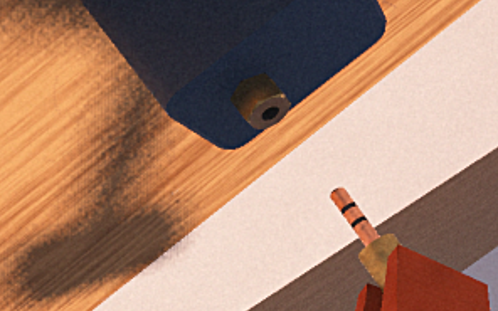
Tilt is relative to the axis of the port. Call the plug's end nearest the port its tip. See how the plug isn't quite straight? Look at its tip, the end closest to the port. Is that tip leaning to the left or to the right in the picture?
Right
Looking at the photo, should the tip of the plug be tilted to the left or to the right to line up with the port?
To the left.
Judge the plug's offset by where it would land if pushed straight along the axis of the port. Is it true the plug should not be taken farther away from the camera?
Yes
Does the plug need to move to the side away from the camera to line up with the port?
No
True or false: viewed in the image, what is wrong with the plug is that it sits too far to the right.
True
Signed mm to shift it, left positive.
1 mm
